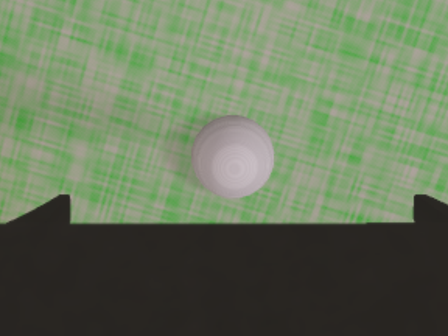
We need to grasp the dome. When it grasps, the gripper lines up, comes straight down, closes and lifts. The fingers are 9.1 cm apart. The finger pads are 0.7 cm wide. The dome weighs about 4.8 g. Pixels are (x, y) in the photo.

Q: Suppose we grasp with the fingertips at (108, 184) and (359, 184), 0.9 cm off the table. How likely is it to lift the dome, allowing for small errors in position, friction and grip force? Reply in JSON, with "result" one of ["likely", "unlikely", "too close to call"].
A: {"result": "too close to call"}
